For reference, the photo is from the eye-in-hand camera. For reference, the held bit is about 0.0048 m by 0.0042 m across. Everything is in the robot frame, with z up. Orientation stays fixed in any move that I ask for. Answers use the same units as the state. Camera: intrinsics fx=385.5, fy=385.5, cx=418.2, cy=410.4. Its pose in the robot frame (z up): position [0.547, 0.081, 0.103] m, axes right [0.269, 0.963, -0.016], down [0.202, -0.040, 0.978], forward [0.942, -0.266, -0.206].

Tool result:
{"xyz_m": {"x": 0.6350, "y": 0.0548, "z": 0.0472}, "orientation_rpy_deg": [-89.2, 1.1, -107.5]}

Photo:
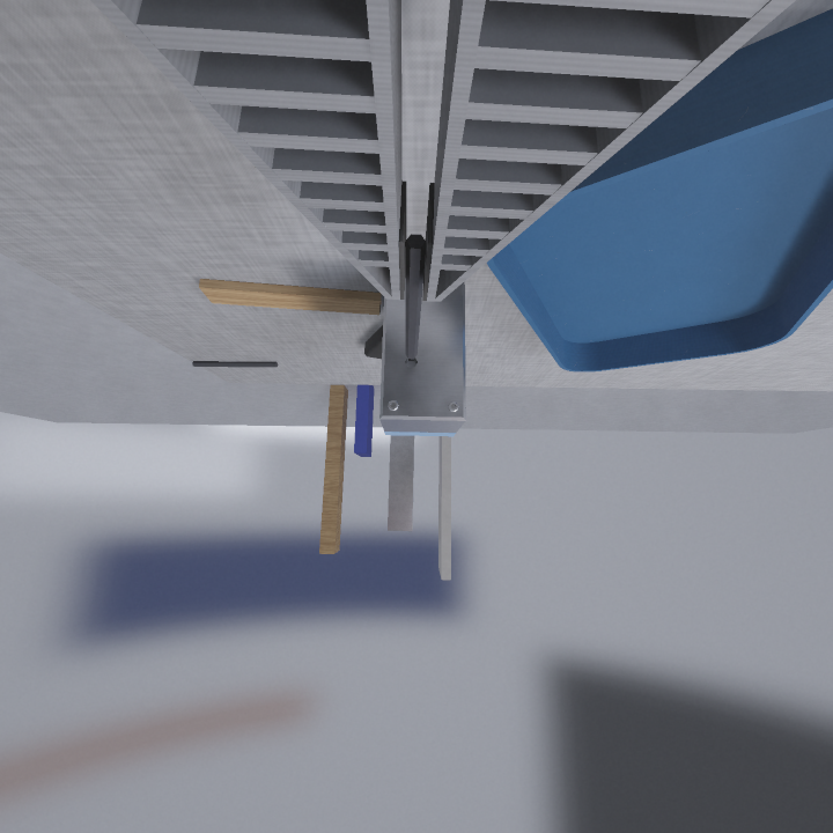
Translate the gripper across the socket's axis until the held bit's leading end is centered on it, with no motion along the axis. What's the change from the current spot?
{"x": 0.0000, "y": 0.0001, "z": 0.0002}
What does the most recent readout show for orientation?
[-89.2, 1.1, -107.5]
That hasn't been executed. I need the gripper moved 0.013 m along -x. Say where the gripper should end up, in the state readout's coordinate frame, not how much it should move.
{"x": 0.6220, "y": 0.0548, "z": 0.0472}
